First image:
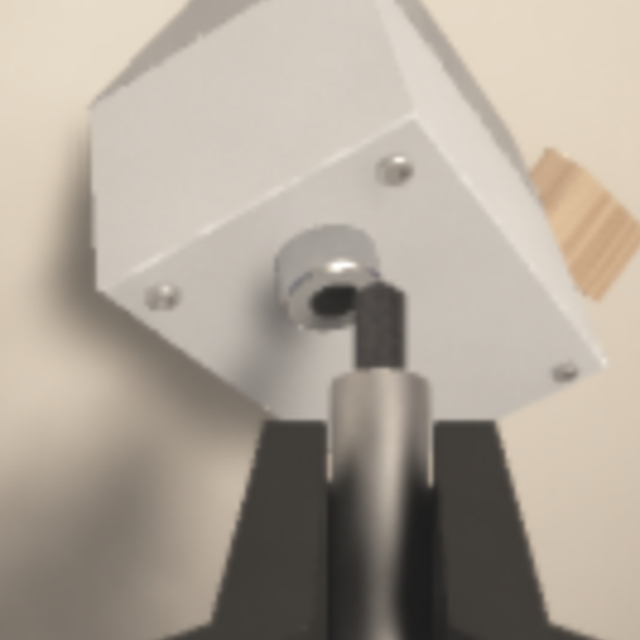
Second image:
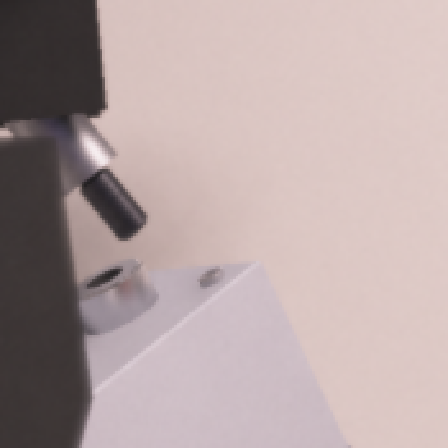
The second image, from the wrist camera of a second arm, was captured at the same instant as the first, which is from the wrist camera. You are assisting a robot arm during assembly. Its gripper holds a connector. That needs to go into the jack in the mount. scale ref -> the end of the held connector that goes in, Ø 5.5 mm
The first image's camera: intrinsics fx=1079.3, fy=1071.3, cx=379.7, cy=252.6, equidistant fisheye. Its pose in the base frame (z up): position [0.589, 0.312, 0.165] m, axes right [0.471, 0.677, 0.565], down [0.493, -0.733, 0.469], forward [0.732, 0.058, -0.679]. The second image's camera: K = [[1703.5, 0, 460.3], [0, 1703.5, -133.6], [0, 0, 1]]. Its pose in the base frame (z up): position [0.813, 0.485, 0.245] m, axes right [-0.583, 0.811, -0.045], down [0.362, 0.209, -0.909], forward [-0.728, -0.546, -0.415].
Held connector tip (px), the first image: (380, 290)
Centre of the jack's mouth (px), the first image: (335, 300)
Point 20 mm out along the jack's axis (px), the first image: (372, 450)
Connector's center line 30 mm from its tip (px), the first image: (380, 570)
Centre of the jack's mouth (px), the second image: (105, 278)
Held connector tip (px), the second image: (137, 232)
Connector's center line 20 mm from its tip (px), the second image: (53, 130)
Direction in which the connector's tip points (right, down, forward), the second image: [0.63, 0.77, 0.00]
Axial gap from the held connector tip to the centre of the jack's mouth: 5.0 mm
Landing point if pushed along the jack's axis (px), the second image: (150, 261)
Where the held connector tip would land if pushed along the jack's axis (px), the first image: (370, 255)
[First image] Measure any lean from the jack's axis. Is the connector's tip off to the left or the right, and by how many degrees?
The right, 13°
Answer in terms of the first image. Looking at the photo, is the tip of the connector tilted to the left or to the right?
To the right.
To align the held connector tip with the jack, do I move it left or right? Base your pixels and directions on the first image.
Left
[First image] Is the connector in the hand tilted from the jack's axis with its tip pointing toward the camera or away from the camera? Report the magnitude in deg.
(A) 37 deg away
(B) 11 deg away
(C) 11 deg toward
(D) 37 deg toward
C
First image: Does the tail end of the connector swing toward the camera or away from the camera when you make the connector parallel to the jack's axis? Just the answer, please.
Toward
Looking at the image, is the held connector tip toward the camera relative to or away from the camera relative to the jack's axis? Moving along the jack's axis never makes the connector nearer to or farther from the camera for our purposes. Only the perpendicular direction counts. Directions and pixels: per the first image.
Toward
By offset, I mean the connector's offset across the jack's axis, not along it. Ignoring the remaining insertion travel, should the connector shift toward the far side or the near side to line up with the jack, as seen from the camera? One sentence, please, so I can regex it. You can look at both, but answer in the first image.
It should shift toward the far side.
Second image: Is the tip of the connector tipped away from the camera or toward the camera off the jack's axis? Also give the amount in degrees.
Toward, 12 deg
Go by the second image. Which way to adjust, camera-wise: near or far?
Far.
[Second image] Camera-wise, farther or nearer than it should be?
Nearer
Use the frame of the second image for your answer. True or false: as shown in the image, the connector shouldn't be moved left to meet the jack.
False
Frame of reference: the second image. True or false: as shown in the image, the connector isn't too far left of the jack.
True
